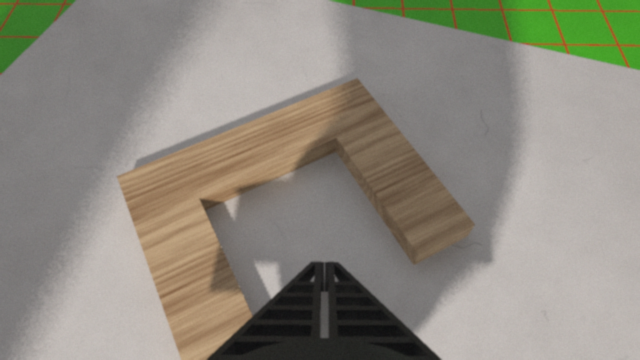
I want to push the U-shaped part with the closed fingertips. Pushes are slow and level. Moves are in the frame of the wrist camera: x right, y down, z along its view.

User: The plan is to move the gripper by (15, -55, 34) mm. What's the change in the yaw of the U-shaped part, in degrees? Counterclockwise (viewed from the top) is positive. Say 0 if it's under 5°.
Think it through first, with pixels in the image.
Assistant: The push goes from (324, 266) to (357, 132).
In the image, it goes mostly up.
The center of mass is at (281, 190).
The push's line passes right of the center of mass.
Pushing up, right of the center of mass, turns it counterclockwise.
Answer: 15
